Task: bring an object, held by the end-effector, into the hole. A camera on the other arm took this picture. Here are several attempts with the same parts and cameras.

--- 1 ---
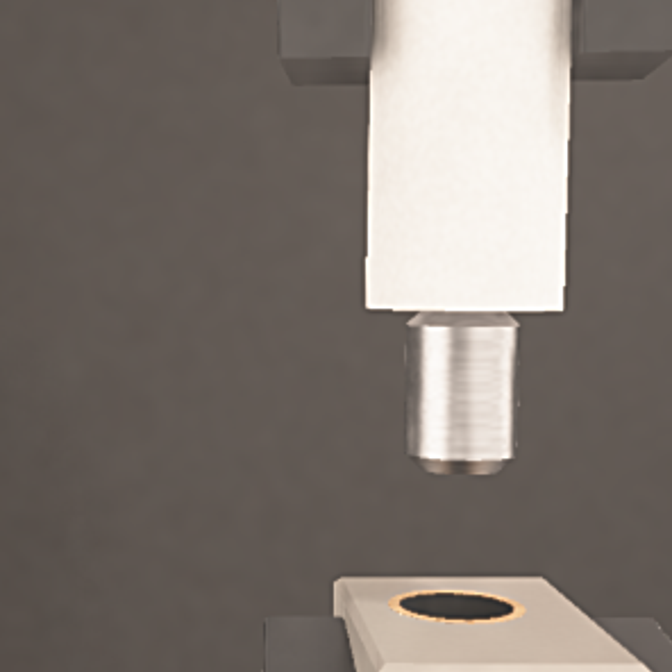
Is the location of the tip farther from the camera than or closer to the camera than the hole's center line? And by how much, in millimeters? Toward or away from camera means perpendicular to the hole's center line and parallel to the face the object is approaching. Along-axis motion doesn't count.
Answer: 0.0 mm

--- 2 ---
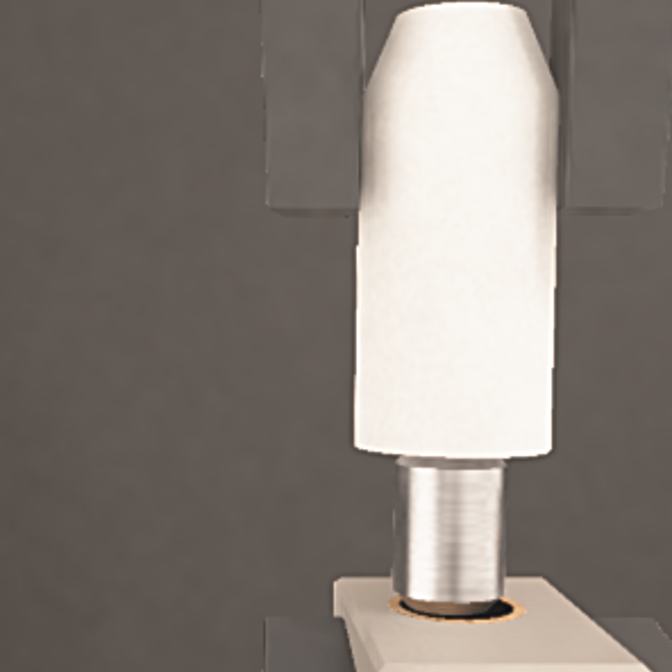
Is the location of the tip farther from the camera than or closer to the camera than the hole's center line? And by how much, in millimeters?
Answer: Closer, 1.3 mm
